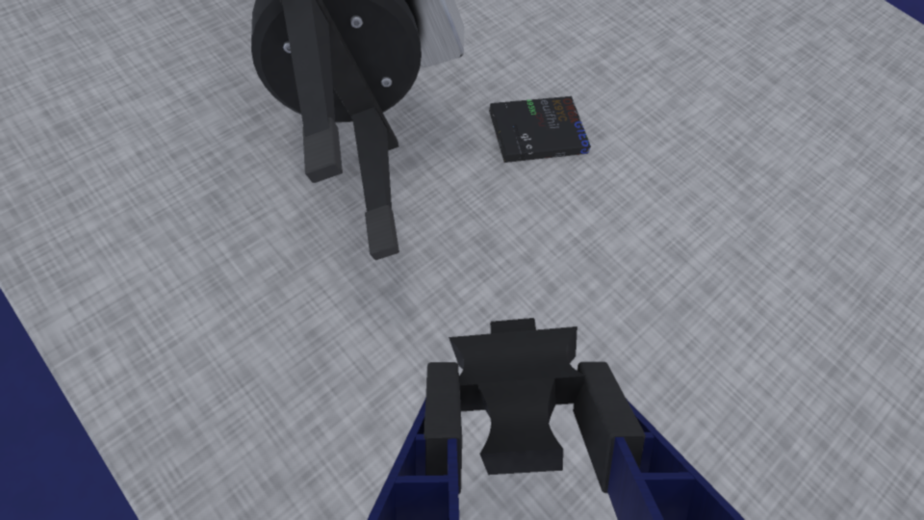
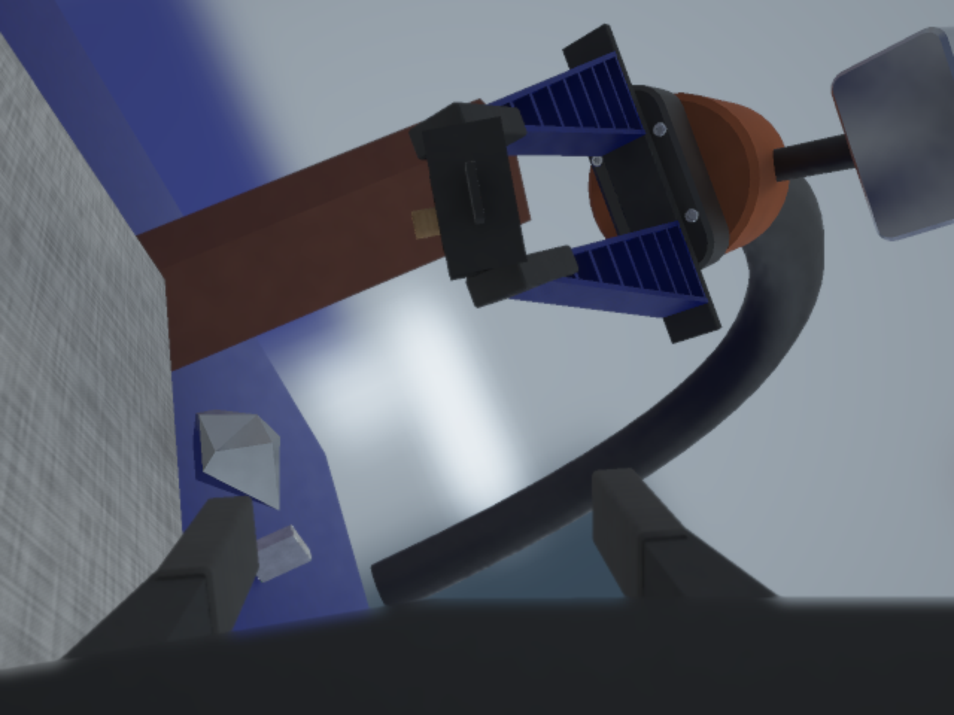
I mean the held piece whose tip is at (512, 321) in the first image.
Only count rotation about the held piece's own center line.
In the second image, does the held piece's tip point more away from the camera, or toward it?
toward
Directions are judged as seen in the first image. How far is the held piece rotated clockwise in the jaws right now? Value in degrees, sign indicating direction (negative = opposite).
-10.2
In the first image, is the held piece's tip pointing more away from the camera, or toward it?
away
